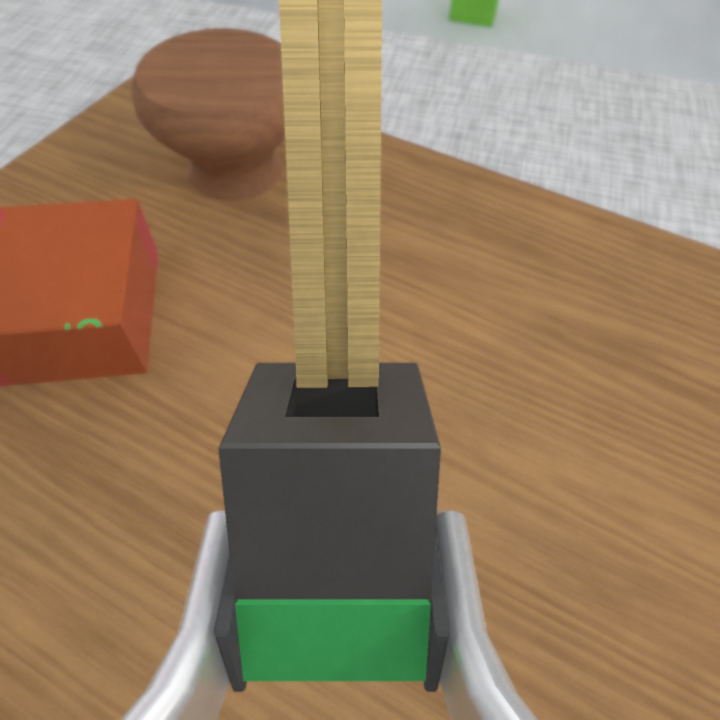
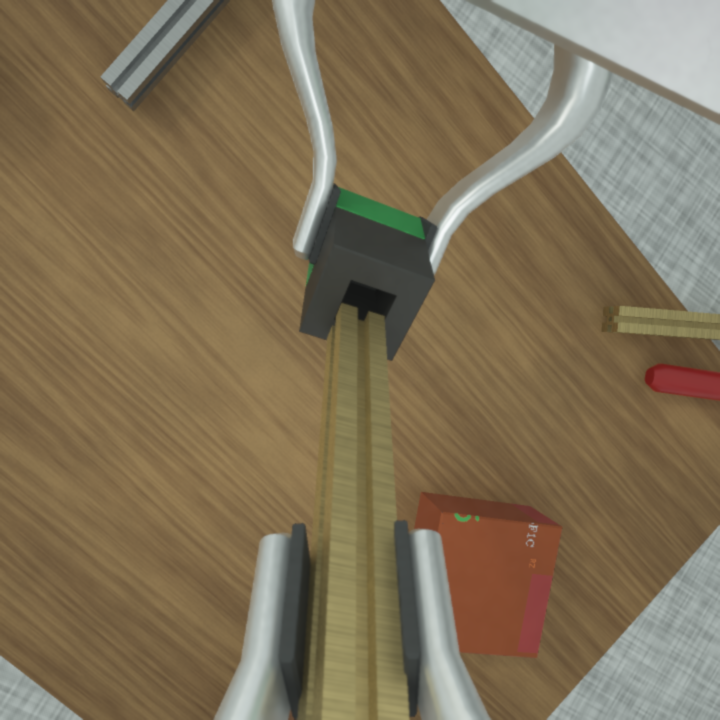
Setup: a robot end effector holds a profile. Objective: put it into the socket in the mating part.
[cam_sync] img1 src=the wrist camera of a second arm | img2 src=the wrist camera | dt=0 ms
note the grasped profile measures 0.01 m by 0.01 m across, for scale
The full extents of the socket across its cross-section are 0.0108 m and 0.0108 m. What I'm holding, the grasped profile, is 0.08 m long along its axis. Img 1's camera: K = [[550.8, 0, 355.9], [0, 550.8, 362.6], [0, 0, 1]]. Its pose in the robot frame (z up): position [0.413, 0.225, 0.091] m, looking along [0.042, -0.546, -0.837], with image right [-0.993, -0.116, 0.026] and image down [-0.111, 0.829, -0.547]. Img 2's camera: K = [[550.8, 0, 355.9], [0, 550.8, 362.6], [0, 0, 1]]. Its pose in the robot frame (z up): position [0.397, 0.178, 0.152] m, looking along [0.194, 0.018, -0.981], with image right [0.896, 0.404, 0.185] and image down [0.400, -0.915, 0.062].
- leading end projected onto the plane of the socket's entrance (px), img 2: (355, 324)
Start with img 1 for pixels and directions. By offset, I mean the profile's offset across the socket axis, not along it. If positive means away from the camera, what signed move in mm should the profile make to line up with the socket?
-5 mm
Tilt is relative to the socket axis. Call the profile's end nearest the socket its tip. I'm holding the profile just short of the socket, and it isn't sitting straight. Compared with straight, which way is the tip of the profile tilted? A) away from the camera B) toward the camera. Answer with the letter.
B
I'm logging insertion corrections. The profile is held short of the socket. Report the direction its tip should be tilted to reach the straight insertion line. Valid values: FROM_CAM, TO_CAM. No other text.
FROM_CAM
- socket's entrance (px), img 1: (333, 396)
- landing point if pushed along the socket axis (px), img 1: (338, 380)
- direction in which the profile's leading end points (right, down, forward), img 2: [0.00, -0.63, 0.78]
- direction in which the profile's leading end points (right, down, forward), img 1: [0.01, 0.94, 0.34]
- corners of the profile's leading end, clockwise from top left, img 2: (341, 302), (384, 316), (368, 349), (327, 337)
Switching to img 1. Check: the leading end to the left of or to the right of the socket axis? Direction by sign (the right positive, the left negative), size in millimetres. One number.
1
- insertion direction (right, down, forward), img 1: [0.00, 0.93, 0.38]
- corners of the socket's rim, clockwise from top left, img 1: (294, 379), (376, 379), (379, 417), (284, 417)
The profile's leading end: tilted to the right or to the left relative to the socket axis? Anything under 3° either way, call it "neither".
neither
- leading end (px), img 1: (338, 372)
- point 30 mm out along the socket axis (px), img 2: (367, 395)
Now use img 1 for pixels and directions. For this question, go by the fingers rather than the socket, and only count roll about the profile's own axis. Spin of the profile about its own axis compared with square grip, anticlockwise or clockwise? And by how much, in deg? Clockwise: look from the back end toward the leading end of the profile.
22° clockwise
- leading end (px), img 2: (355, 327)
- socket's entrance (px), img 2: (364, 307)
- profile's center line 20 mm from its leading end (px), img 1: (335, 214)
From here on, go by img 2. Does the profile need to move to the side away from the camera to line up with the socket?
No
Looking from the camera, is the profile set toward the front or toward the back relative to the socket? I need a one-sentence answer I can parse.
It is set toward the back.
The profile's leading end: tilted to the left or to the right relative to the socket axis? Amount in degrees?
0°
